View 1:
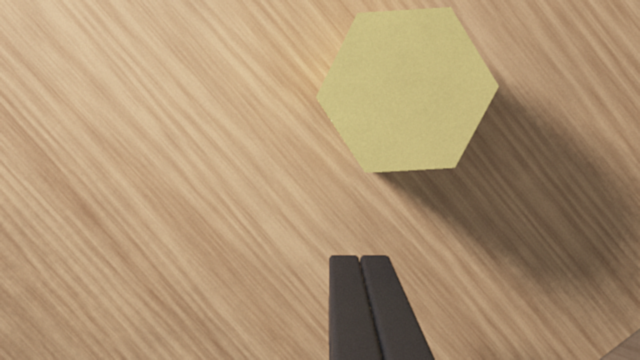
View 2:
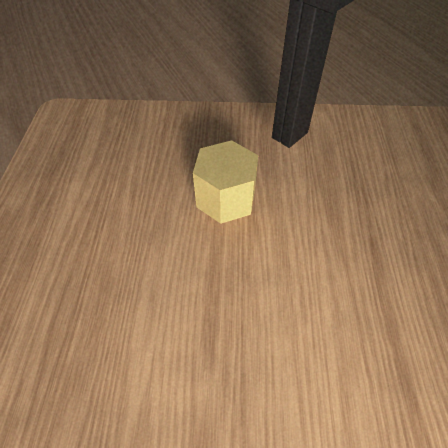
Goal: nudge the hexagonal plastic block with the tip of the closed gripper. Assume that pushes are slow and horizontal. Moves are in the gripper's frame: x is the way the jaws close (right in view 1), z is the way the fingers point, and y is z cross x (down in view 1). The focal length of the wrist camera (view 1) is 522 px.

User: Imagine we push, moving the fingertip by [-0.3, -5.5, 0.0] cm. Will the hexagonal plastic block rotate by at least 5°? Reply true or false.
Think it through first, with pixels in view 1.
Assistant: The push goes from [358, 294] to [351, 96].
In view 1, it goes mostly up.
The center of mass is at [397, 94]. Projected to the push's height, it's at [404, 92].
The push's line passes left of the center of mass.
Pushing up, left of the center of mass, turns it clockwise.
Answer: true
